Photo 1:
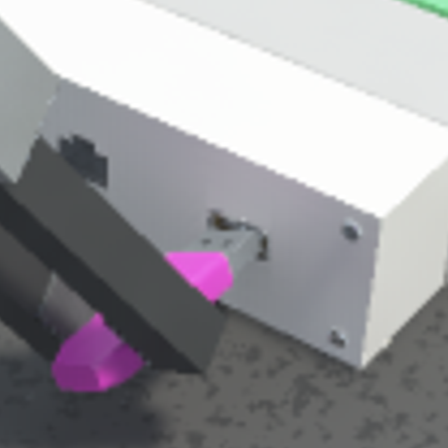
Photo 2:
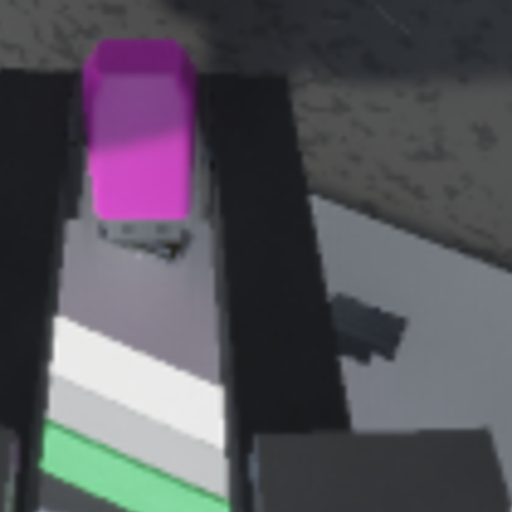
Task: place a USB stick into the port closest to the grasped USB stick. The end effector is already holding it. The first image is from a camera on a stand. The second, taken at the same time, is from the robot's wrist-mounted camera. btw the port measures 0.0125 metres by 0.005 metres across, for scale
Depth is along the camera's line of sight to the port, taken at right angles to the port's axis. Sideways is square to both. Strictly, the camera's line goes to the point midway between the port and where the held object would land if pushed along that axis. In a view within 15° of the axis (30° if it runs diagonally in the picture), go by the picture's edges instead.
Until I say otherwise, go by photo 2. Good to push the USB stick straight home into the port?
Not yet. Roll the USB stick 24° clockwise, as seen from its rear end. Then guide it straight in.
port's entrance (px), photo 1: [239, 234]
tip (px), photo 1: [235, 239]
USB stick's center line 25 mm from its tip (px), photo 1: [164, 300]
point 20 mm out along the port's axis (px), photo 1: [182, 286]
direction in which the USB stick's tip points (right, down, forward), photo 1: [0.62, -0.47, 0.63]
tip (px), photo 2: [144, 229]
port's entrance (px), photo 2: [144, 234]
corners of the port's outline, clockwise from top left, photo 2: [116, 206], [186, 236], [173, 262], [102, 231]
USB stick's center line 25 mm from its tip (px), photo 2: [142, 161]
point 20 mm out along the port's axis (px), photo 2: [146, 178]
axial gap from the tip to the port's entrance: 1.5 mm
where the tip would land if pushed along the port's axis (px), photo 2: [144, 233]
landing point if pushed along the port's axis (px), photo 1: [239, 235]
